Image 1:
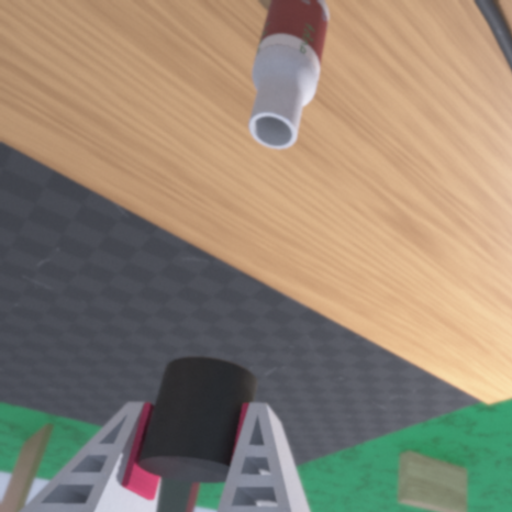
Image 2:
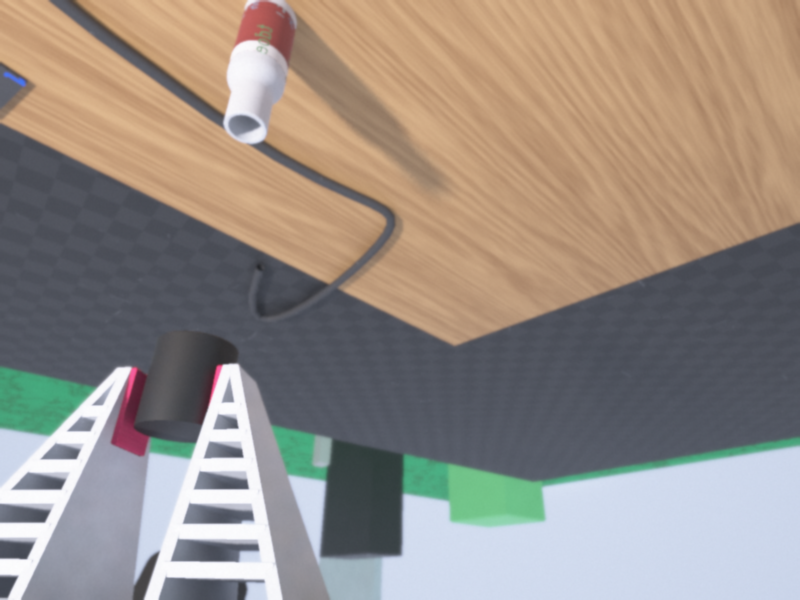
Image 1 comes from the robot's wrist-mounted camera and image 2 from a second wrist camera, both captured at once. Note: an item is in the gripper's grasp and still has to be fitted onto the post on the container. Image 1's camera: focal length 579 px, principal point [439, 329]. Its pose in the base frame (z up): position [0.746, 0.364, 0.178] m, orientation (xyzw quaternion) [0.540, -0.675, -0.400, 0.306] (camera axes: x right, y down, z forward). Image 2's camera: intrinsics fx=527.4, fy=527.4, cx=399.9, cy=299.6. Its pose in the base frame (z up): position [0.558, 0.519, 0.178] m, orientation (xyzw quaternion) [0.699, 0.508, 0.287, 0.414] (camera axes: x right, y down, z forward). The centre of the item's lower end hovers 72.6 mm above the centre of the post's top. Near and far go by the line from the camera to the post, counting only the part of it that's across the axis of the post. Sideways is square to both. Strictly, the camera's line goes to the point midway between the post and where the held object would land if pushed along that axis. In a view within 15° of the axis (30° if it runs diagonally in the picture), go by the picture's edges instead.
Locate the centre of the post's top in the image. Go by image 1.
[272, 131]
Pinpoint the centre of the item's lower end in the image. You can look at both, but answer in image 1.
[212, 375]
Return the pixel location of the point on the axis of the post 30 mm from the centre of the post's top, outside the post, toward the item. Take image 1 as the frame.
[253, 217]
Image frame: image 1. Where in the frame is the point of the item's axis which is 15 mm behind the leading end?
[196, 445]
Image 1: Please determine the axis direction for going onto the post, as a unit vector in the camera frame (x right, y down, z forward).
[0.02, -0.87, 0.49]
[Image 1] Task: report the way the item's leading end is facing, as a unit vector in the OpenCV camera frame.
[0.02, -0.87, 0.49]
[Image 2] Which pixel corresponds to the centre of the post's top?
[245, 128]
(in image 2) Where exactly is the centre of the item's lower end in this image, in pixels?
[198, 347]
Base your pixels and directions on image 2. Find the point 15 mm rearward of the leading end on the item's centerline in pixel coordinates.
[184, 409]
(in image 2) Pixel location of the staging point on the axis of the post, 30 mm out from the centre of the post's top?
[227, 205]
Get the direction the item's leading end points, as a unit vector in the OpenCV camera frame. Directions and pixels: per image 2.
[0.02, -0.87, 0.49]
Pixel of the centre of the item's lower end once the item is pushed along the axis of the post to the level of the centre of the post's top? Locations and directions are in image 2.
[248, 127]
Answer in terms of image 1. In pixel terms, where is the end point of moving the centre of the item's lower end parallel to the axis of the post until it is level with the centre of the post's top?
[269, 131]
